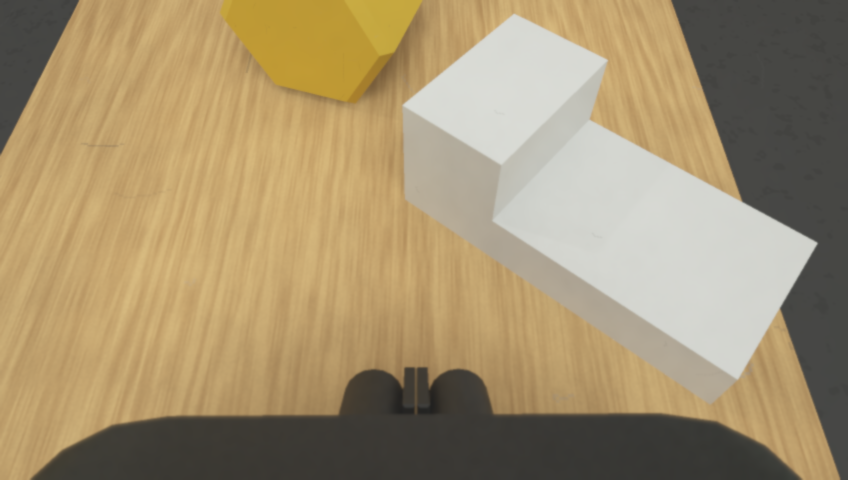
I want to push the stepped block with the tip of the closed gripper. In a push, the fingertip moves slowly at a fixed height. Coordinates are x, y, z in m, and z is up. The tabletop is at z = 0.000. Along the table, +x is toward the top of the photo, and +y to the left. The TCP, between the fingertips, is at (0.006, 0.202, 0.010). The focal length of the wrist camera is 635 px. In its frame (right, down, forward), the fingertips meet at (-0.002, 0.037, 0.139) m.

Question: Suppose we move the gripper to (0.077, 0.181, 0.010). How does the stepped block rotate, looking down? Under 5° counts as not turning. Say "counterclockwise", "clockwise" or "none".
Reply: clockwise

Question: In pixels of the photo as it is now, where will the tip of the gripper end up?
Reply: (493, 165)

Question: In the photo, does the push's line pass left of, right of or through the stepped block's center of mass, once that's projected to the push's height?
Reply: Left of it
